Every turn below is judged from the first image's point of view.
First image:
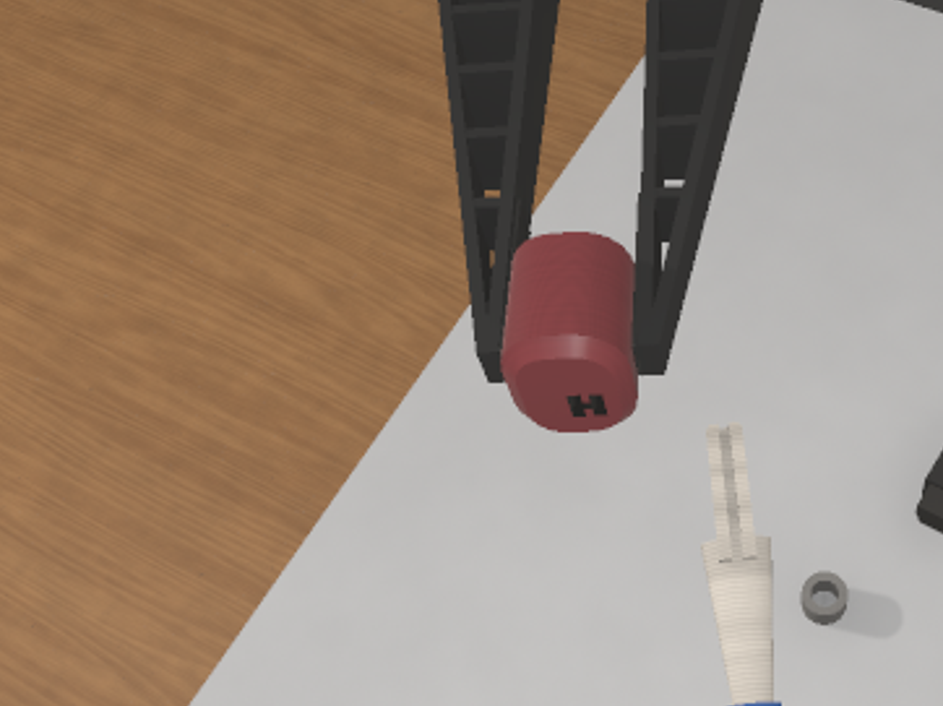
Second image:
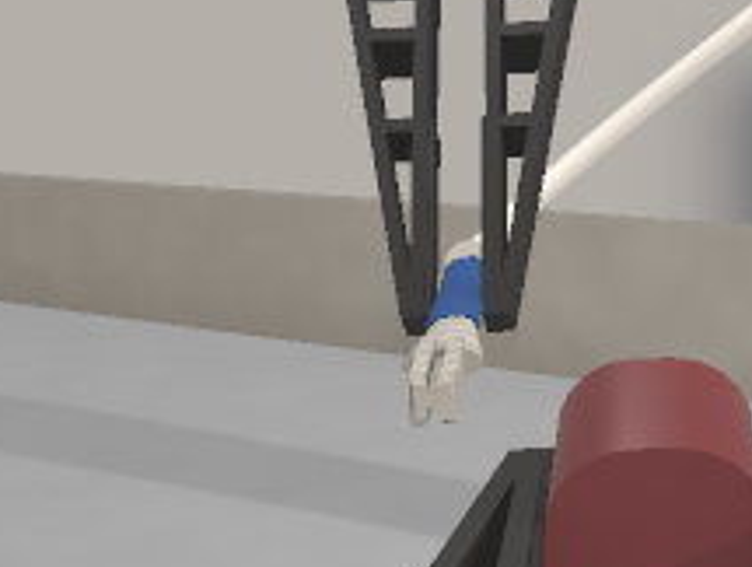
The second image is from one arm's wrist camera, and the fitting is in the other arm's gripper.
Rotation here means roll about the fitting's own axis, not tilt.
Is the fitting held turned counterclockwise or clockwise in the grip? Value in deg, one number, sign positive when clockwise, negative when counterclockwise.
0
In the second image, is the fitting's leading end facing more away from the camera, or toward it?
Toward
